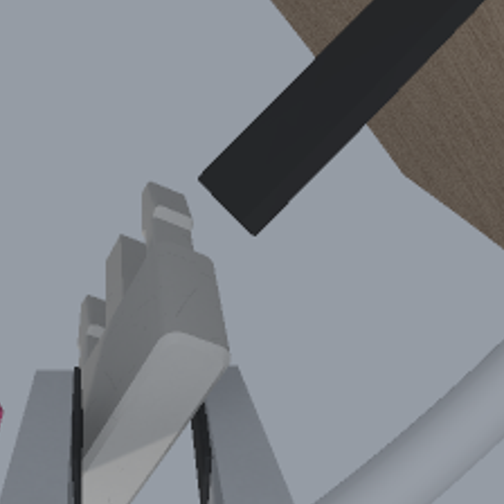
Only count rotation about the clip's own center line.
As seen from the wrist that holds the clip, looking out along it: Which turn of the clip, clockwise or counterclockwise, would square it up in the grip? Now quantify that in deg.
Counterclockwise, 26°
